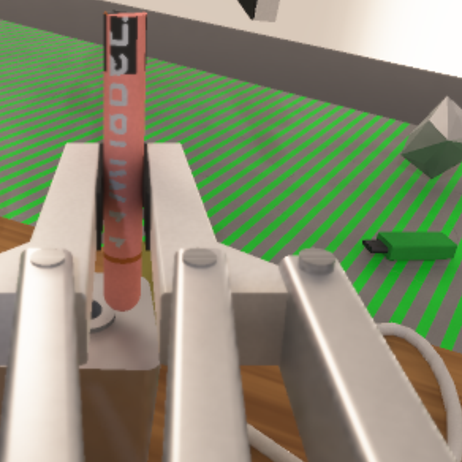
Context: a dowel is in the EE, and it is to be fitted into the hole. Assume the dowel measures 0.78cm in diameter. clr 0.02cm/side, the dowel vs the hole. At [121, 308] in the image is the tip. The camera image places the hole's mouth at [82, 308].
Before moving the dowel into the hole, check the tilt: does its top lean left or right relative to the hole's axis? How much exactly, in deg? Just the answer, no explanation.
left, 4°
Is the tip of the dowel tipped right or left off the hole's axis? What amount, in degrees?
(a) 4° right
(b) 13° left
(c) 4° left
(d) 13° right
a
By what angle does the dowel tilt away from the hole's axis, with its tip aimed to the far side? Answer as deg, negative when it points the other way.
-3
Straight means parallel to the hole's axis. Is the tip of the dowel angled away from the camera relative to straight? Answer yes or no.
no
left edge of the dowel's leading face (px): [113, 308]
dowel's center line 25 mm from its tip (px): [123, 199]
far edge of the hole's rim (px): [84, 297]
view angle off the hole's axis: 55°
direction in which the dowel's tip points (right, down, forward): [-0.01, 0.93, 0.37]
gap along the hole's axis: 1 mm
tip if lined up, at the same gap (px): [83, 303]
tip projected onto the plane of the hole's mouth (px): [121, 313]
